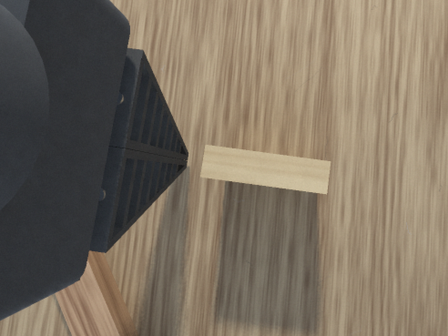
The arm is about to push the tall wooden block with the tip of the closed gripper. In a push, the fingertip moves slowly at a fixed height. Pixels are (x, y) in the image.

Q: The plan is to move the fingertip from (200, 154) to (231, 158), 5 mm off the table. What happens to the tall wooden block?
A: It slides along with almost no turn.
